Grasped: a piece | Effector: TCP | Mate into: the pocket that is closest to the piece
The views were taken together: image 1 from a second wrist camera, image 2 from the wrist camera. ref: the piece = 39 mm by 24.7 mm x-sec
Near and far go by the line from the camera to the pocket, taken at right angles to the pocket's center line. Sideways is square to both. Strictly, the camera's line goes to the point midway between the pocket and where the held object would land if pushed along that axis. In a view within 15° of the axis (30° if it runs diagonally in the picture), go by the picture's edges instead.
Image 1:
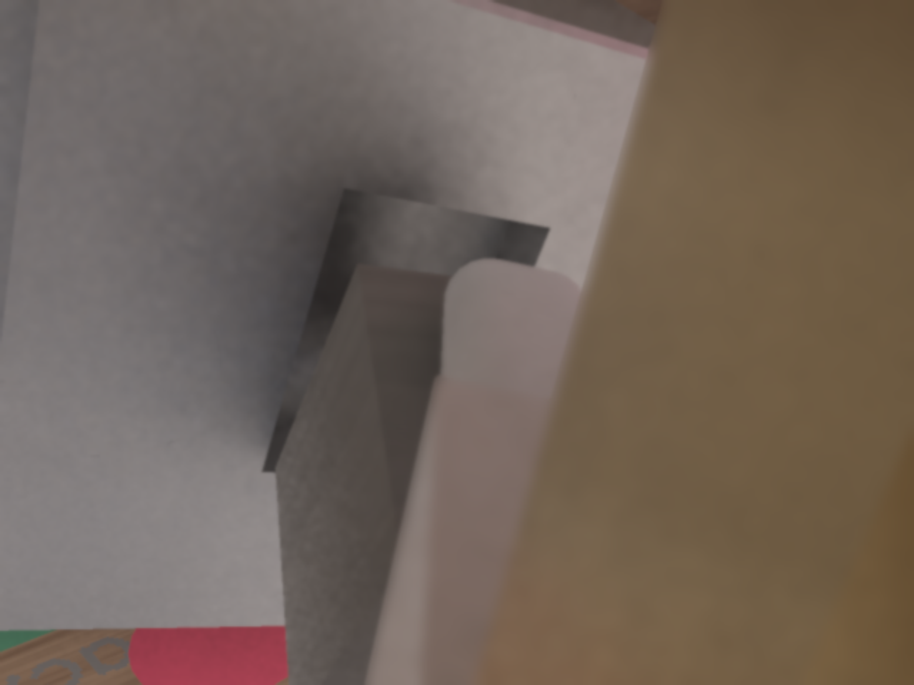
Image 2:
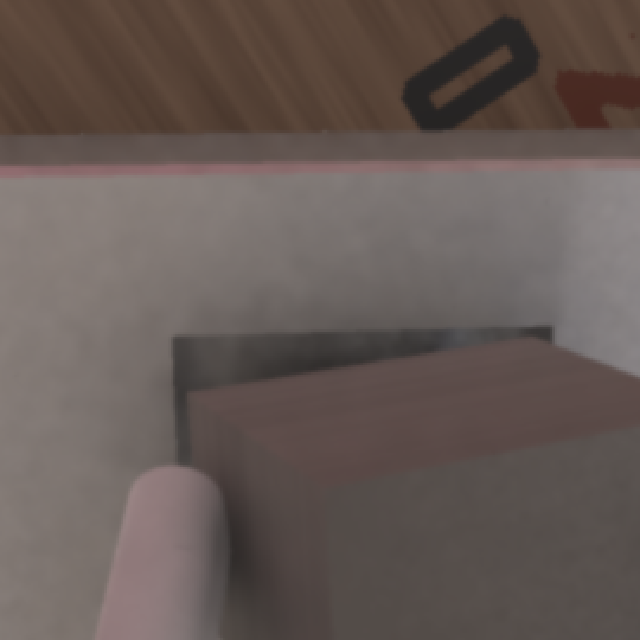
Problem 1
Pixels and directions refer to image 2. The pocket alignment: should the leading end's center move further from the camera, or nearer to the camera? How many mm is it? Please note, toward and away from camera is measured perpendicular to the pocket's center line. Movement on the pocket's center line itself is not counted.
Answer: nearer, 0.6 mm

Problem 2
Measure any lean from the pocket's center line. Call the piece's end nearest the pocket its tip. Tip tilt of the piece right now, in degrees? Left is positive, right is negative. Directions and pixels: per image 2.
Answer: +17°

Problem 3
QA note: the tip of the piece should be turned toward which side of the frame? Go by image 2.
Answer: Right

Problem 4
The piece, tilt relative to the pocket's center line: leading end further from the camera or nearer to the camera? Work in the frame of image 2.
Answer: nearer

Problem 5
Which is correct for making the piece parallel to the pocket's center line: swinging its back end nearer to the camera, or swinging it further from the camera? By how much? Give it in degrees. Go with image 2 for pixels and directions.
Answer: nearer, 8 degrees

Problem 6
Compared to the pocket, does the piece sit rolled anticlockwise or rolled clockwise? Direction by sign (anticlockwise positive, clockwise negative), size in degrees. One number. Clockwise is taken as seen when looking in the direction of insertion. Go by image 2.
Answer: 3

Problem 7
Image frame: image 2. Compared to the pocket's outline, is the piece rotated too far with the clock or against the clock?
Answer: against
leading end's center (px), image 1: (412, 386)
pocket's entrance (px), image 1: (401, 353)
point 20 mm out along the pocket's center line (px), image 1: (447, 455)
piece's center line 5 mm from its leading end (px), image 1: (418, 421)
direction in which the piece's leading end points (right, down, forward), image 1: [-0.17, -0.78, 0.60]
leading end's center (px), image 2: (373, 477)
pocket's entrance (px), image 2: (365, 451)
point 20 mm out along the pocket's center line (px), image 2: (391, 508)
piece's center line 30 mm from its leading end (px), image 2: (521, 571)
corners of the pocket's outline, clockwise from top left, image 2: (171, 336), (553, 326), (545, 557), (181, 574)
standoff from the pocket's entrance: 7.5 mm
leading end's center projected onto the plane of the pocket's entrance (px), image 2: (364, 457)
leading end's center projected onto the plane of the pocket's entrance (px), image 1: (396, 352)

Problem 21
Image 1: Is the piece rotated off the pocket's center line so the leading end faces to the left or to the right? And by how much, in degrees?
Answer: right, 11 degrees

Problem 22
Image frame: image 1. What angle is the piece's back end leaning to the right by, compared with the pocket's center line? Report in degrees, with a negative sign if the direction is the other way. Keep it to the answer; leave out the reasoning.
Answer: -11
